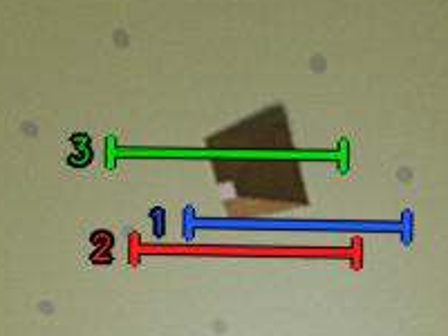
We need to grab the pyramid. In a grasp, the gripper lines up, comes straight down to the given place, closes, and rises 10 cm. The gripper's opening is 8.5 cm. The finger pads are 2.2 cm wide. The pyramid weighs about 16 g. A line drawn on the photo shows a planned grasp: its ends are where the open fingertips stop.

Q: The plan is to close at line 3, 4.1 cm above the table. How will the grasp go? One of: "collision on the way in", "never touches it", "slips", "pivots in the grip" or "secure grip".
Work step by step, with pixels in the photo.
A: Open fingertips: [110, 152] and [343, 155]
Way in: clear.
The fingers overlap it by 1.0 cm from their tips.
Width at the pads: 1.2 cm
Once gripped, the pads press on it about 20° from head-on.
Weight: about 16 g
Center of mass: [249, 177], 0.3 cm horizontally from the middle of where it's gripped
The pads can hold that.
Answer: secure grip
